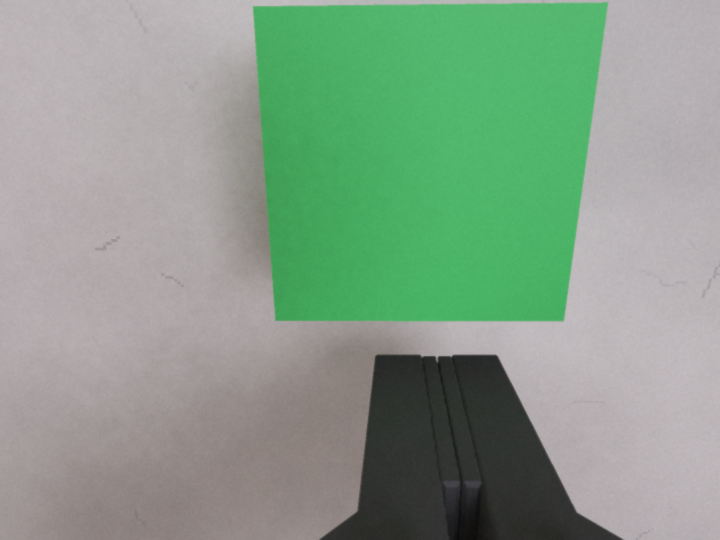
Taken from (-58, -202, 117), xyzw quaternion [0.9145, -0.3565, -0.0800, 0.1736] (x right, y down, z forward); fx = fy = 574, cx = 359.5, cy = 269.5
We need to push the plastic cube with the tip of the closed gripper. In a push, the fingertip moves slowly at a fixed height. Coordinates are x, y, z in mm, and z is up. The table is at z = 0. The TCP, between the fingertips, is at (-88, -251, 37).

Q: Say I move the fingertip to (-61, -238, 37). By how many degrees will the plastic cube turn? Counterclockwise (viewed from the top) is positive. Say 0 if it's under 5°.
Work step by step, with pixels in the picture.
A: The push goes from (434, 403) to (520, 248).
In the picture, it goes mostly up.
The center of mass is at (413, 150). Projected to the push's height, it's at (420, 170).
The push's line passes right of the center of mass.
Pushing up, right of the center of mass, turns it counterclockwise.
Answer: 17
